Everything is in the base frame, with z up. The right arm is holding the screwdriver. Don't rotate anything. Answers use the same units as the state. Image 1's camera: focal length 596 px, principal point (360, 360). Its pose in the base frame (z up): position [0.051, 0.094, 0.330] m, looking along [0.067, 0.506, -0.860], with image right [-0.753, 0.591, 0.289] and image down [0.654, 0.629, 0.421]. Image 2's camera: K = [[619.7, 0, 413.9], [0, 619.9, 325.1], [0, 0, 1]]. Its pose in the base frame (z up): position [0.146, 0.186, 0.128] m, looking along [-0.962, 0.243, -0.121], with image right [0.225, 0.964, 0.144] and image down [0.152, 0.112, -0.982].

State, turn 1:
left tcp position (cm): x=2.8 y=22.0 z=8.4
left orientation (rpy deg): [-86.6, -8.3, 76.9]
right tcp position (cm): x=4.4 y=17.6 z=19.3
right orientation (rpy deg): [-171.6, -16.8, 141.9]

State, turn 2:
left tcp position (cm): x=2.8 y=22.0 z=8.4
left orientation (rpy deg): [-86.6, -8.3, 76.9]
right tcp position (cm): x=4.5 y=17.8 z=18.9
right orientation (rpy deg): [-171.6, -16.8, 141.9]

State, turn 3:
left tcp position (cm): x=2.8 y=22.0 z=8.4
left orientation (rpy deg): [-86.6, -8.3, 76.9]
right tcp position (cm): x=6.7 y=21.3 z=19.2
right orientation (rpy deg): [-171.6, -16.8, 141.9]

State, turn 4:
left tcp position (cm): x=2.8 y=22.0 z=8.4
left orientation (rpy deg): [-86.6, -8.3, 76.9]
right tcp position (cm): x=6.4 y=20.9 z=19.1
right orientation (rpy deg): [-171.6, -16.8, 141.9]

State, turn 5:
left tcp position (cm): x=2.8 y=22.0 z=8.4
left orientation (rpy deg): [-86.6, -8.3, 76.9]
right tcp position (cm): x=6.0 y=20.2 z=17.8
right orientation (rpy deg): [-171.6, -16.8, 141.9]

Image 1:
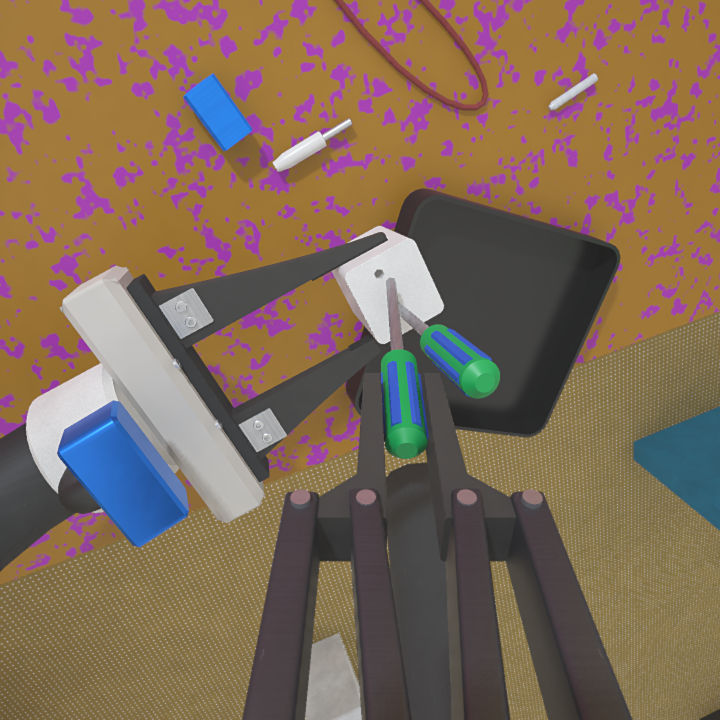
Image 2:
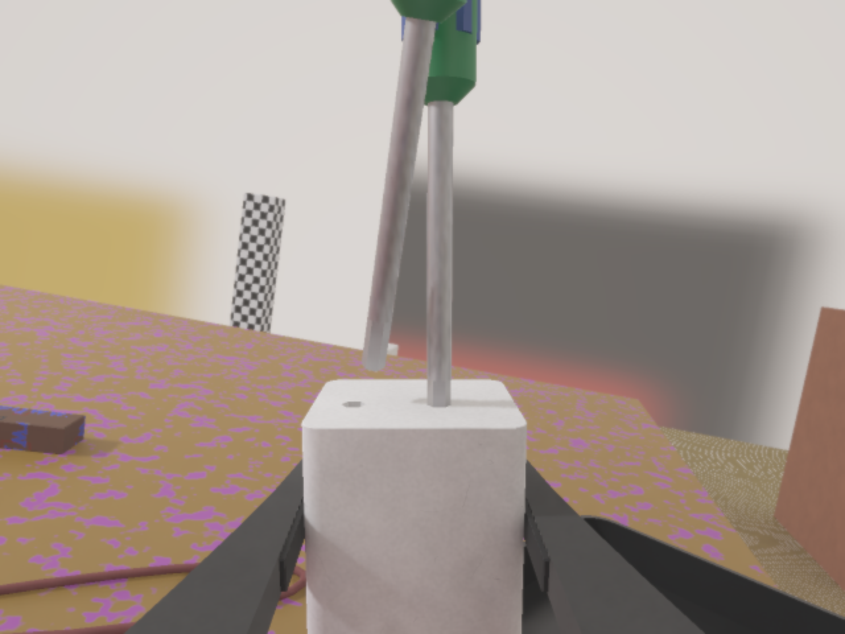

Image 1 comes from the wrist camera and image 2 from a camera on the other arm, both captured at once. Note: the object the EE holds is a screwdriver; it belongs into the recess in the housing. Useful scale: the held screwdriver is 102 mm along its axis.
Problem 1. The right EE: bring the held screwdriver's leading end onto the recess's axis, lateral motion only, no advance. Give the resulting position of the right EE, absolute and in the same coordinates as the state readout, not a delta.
x=6.1 y=19.8 z=17.7
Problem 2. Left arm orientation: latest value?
[-86.6, -8.3, 76.9]
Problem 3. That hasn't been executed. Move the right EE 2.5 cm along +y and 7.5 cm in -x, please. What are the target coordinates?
x=-1.5 y=22.7 z=17.8
